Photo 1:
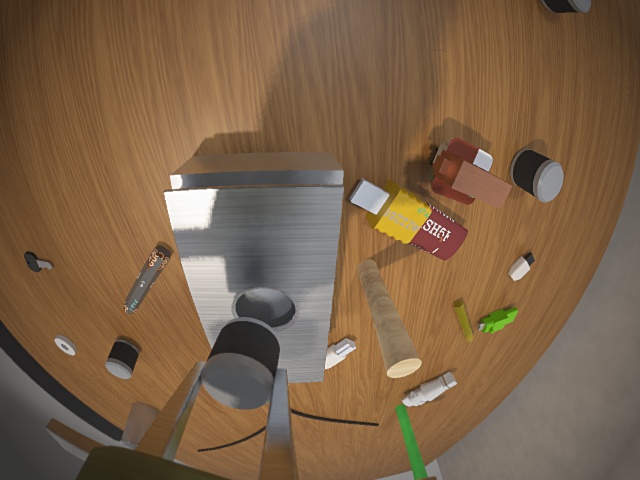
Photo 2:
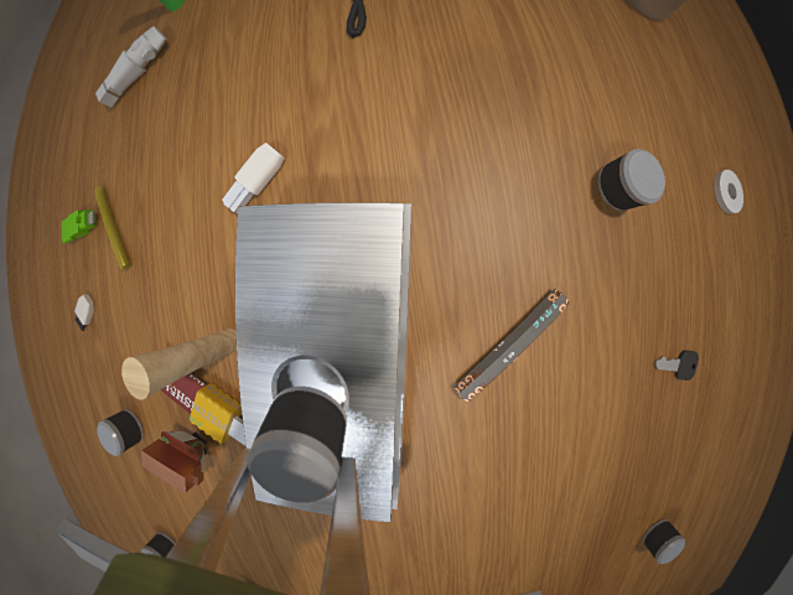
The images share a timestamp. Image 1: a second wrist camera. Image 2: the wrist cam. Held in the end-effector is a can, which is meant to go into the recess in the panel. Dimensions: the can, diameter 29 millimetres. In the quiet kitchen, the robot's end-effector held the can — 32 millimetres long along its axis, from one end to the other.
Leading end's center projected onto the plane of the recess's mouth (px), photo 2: (322, 397)
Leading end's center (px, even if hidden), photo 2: (309, 414)
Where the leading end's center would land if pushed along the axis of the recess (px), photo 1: (253, 311)
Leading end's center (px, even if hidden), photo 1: (250, 339)
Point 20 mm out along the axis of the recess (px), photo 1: (263, 343)
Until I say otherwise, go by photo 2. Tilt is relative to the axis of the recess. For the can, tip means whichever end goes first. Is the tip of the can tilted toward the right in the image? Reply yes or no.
no
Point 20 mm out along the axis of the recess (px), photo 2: (292, 413)
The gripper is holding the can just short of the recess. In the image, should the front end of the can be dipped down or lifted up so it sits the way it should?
down
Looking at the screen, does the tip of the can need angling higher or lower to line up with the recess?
Lower
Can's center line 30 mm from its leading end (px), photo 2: (291, 473)
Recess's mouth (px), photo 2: (308, 395)
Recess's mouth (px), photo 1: (265, 312)
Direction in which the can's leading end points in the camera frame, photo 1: [-0.02, -0.32, 0.95]
